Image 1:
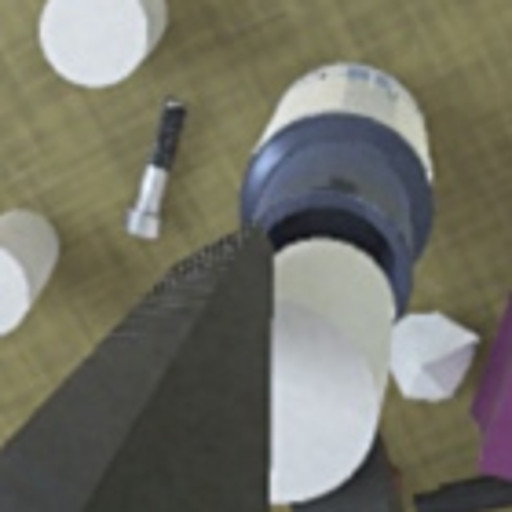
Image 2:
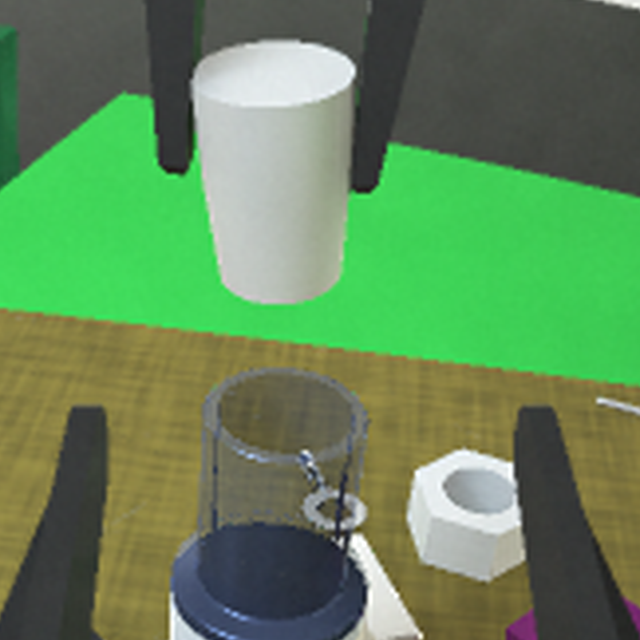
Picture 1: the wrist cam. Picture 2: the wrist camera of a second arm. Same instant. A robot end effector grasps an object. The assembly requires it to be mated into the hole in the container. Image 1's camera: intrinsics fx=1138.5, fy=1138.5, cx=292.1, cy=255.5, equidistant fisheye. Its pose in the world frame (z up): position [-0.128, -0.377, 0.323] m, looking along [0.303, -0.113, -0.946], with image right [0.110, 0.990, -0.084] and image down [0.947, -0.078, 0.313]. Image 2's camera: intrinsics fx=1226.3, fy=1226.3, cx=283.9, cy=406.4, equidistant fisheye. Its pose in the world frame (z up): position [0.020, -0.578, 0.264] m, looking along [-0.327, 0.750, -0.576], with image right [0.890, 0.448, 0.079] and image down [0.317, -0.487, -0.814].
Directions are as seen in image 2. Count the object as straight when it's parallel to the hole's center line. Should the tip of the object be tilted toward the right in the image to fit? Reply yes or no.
no

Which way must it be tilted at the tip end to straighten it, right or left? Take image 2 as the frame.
left

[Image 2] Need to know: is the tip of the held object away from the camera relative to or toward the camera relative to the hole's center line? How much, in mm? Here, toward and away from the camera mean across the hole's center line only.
Away, 4 mm

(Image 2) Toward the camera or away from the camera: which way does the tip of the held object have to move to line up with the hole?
Toward

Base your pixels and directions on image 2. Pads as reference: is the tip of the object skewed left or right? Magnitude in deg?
Right, 6°

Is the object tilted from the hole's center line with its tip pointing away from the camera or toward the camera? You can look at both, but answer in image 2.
Away
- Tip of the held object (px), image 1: (323, 308)
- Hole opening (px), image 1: (324, 276)
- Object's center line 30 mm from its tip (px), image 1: (284, 374)
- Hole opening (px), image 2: (286, 412)
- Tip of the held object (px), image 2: (280, 270)
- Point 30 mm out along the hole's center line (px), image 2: (299, 281)
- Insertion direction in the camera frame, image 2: [-0.08, 0.81, 0.58]
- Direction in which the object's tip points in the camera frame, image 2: [0.03, 0.77, 0.63]
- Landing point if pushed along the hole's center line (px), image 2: (269, 399)
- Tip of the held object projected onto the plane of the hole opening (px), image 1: (333, 251)

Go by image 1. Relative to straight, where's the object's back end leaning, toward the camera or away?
It's leaning toward the camera.

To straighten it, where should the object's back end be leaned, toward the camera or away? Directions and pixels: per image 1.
It should be leaned away from the camera.

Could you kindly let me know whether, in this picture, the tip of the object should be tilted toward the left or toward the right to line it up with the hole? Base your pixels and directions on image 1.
The tip should be tilted toward the left.

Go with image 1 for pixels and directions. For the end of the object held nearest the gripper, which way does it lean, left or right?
left
